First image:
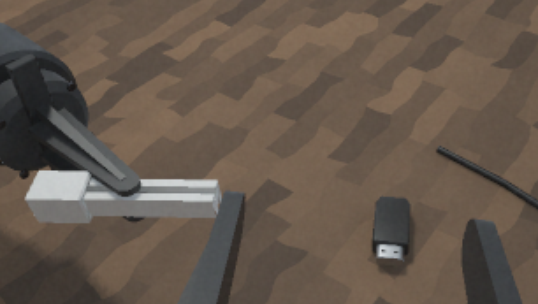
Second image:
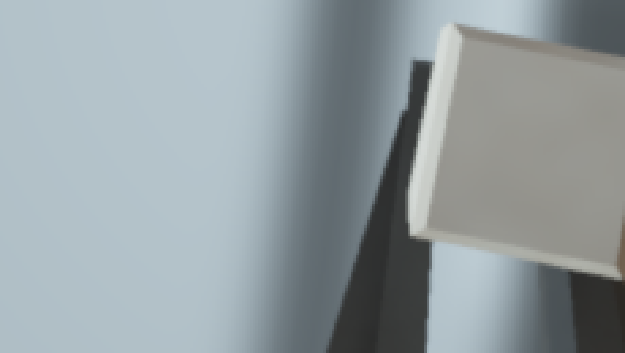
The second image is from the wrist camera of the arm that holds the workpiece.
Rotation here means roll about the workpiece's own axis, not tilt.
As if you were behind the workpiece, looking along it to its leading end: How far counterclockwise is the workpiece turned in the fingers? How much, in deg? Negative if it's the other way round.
-5
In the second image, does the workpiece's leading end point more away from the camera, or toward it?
away
